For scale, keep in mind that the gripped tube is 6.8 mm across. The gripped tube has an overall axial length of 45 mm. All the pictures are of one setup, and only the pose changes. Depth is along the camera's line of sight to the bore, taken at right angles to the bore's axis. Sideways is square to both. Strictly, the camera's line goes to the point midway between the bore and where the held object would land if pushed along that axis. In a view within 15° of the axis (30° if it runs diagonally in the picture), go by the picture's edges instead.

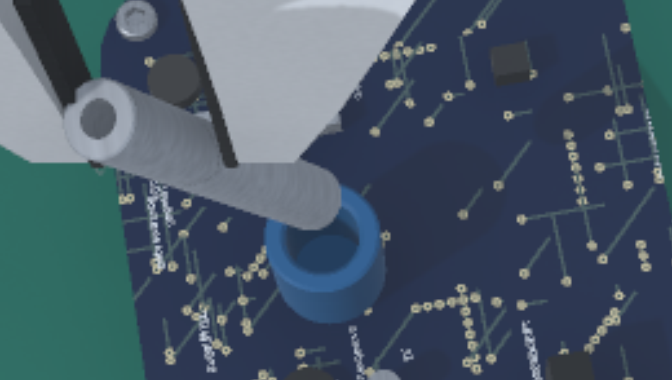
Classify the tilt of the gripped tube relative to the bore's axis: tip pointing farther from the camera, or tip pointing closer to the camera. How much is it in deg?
7 deg farther
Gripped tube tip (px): (312, 198)
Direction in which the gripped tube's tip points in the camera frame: [0.34, 0.01, 0.94]

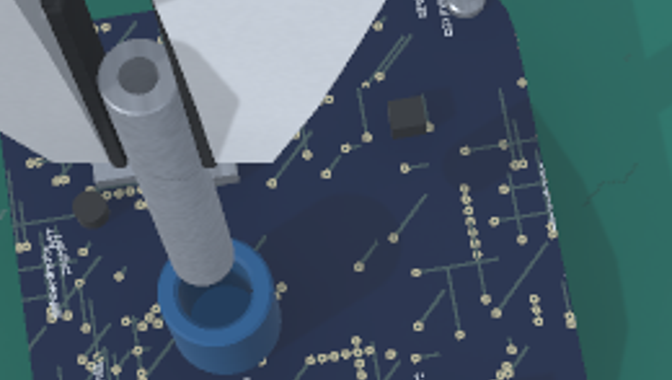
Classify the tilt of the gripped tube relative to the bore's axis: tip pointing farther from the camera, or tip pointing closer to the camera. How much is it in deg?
0 deg
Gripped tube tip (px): (202, 255)
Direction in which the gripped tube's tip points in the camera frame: [0.00, 0.22, 0.98]

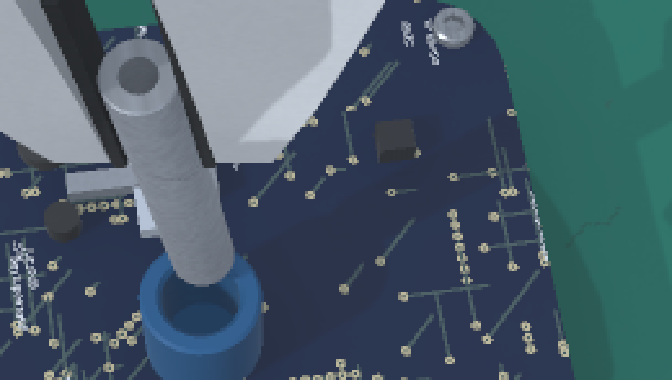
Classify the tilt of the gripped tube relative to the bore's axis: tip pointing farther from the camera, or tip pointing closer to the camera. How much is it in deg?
6 deg farther
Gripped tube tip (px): (202, 255)
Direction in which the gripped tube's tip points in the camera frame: [0.00, 0.22, 0.98]

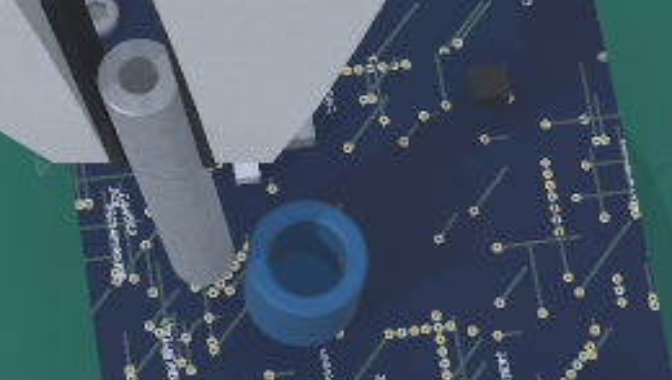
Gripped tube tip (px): (202, 255)
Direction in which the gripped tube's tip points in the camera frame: [0.00, 0.22, 0.98]

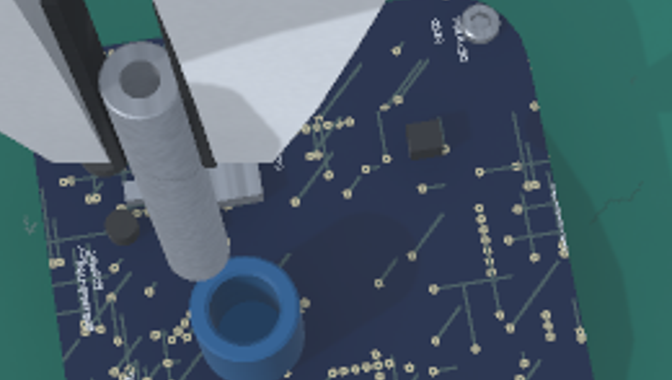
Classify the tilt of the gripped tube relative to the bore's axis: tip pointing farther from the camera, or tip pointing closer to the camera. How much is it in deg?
0 deg
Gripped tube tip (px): (197, 250)
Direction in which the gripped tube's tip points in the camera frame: [-0.01, 0.20, 0.98]

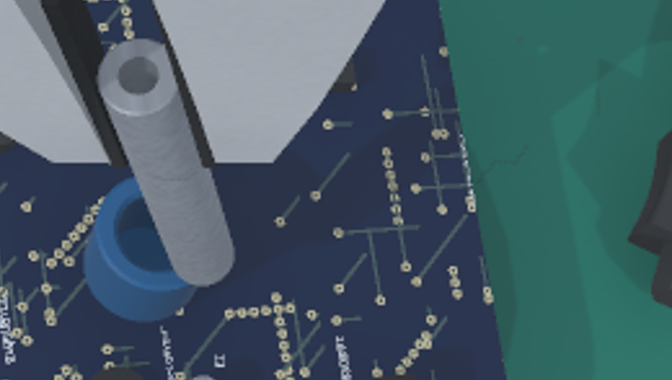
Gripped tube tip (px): (202, 255)
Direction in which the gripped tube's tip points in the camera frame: [0.00, 0.22, 0.98]

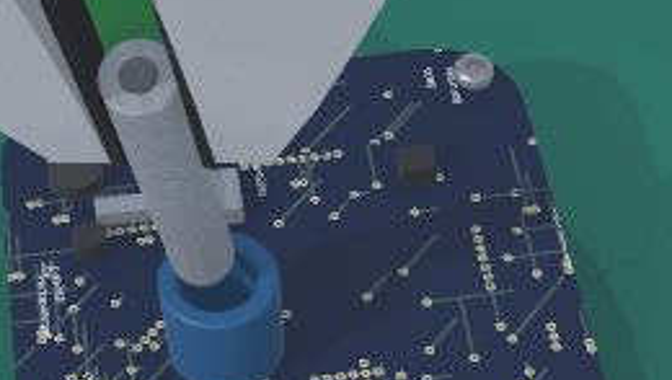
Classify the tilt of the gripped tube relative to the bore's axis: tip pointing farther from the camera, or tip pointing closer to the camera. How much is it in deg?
19 deg farther
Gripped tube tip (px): (202, 255)
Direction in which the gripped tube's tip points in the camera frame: [0.00, 0.22, 0.98]

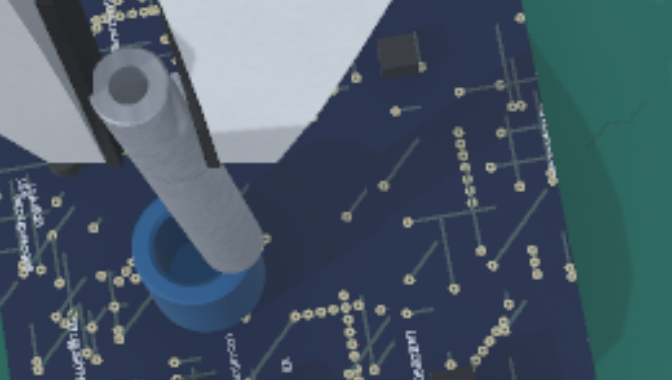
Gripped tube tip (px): (232, 242)
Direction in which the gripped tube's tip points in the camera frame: [0.09, 0.17, 0.98]
